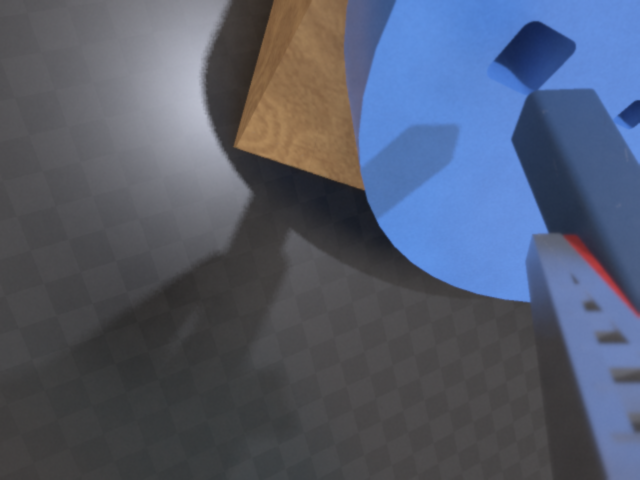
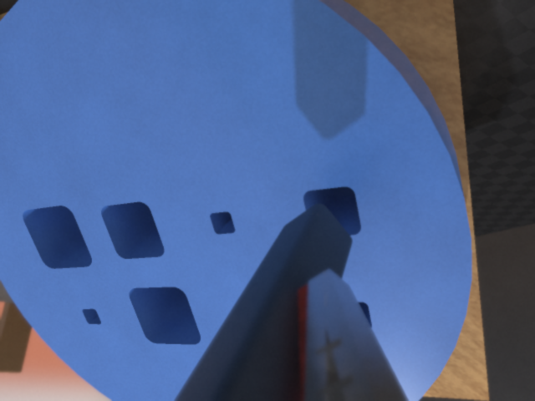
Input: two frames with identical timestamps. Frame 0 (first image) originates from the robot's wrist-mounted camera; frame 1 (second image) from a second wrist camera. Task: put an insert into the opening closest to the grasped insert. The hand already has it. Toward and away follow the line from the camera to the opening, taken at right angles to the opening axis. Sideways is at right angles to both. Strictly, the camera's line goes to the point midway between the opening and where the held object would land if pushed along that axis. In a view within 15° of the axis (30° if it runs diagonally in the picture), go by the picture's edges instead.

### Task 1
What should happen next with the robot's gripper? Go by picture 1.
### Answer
Turn the insert 28 deg clockwise, as seen from its tail end. Shift the insert 1.4 mm right and 0.7 mm closer to the camera. Then push it straight in.
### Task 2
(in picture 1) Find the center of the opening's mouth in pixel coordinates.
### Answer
(530, 60)
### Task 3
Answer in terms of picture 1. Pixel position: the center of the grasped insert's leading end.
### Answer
(551, 117)
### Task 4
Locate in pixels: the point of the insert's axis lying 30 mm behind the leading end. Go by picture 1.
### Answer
(617, 250)
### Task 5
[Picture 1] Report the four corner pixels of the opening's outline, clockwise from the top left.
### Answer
(531, 16), (581, 45), (530, 98), (481, 74)
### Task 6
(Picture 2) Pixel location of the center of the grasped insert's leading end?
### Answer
(317, 235)
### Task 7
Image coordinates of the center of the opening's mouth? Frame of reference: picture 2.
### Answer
(332, 212)
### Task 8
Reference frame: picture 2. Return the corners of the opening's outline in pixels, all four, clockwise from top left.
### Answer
(301, 191), (353, 185), (362, 234), (312, 238)
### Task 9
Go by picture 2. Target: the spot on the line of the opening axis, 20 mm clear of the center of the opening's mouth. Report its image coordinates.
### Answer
(314, 250)
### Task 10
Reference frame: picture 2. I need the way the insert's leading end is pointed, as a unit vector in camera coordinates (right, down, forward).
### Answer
[0.30, -0.38, 0.87]
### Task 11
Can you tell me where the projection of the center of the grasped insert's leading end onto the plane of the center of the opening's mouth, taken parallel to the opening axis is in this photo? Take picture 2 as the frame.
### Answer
(330, 207)
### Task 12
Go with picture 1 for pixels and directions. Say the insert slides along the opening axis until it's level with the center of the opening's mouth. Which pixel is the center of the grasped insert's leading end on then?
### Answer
(525, 66)
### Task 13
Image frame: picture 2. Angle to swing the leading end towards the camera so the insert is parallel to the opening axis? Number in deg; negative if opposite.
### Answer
1
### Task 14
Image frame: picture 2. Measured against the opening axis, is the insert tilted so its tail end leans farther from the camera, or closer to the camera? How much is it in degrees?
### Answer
closer, 1 deg
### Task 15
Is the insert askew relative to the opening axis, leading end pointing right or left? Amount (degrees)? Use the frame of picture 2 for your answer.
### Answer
left, 1 deg
